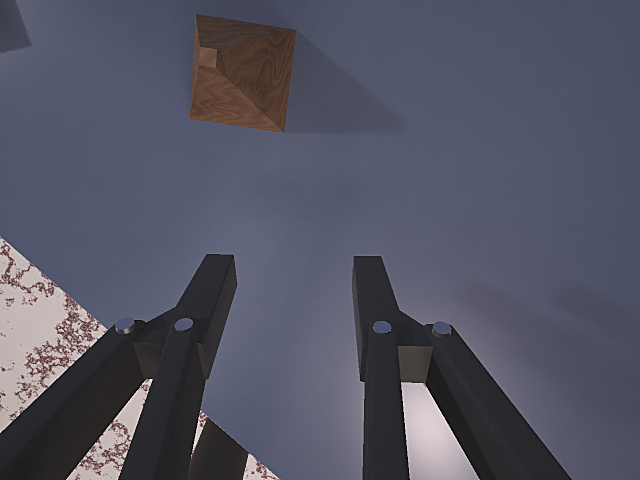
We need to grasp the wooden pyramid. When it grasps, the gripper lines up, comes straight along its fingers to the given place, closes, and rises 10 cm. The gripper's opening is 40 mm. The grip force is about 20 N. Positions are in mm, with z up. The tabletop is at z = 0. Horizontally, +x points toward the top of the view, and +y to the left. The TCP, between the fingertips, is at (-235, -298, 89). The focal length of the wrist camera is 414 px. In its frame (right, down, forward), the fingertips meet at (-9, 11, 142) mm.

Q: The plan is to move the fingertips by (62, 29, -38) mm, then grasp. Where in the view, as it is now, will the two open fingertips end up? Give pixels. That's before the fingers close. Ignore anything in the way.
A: (172, 87) and (275, 88)

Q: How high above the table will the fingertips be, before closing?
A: 51 mm

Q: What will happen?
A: It's held firmly, and lifts cleanly.

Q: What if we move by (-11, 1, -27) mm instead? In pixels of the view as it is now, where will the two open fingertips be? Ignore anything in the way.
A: (249, 271) and (346, 273)

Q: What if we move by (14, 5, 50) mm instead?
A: (160, 289) and (344, 291)

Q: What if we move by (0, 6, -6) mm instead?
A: (222, 264) and (334, 266)

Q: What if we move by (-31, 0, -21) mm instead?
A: (250, 324) and (347, 325)

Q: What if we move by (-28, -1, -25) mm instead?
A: (253, 311) and (348, 312)

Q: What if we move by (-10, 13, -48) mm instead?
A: (230, 254) and (317, 255)

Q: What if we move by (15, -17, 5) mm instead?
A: (282, 231) and (406, 233)
